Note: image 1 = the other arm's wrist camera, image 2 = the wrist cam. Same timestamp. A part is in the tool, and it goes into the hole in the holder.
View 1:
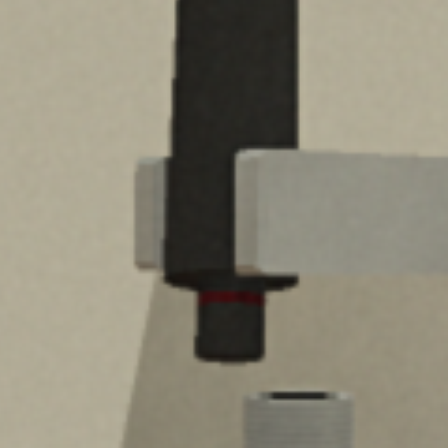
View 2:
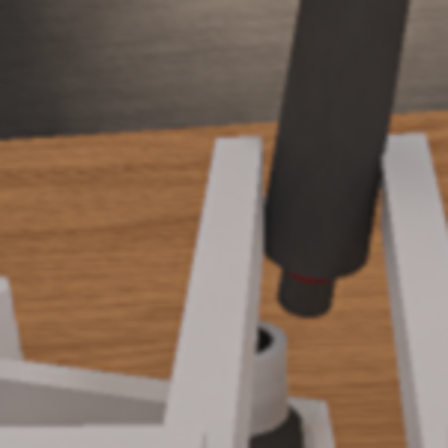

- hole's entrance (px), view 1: (298, 395)
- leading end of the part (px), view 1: (229, 358)
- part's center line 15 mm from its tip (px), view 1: (233, 178)
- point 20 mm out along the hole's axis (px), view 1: (298, 141)
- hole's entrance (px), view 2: (242, 340)
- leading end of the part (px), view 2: (304, 302)
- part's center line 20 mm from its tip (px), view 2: (334, 121)
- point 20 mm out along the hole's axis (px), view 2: (236, 144)
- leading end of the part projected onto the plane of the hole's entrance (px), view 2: (304, 327)
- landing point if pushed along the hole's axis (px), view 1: (229, 391)
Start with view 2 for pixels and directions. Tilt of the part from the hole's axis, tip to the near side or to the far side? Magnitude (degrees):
8° to the far side
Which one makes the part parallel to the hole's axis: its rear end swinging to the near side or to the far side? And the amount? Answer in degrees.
8° to the far side
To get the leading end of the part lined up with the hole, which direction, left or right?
left
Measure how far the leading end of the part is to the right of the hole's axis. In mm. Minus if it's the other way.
+6.3
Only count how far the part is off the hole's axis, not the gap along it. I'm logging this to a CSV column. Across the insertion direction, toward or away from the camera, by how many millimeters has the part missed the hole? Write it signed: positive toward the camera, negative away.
-2.3
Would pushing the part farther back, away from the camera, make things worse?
Yes
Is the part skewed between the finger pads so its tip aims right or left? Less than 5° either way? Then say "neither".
left
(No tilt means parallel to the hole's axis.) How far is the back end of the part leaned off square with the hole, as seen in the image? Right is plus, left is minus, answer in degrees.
9°
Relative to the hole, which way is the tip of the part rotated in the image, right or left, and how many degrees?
Left, 9 degrees
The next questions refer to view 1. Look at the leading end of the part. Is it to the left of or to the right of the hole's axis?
left
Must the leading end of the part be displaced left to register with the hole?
no
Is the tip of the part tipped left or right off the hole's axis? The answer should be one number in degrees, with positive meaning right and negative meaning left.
-1
